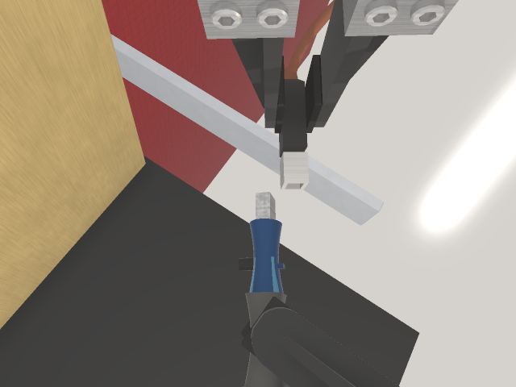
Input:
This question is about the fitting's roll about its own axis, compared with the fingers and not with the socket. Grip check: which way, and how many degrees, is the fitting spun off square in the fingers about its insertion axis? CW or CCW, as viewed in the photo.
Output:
CCW 17°

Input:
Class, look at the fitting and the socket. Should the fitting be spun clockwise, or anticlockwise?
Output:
clockwise

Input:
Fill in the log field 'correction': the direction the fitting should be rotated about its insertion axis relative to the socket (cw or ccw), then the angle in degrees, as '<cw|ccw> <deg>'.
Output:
cw 17

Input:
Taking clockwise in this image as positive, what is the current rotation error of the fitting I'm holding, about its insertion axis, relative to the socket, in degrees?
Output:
-17°

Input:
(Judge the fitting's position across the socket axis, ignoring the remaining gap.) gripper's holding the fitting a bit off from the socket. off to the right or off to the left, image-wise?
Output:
to the left

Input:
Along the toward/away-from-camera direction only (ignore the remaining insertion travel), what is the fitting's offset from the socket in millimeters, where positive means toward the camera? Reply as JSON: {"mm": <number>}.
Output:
{"mm": 5.1}

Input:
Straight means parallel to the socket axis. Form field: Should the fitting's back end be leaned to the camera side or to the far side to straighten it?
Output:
The back end should be leaned 9° to the far side.
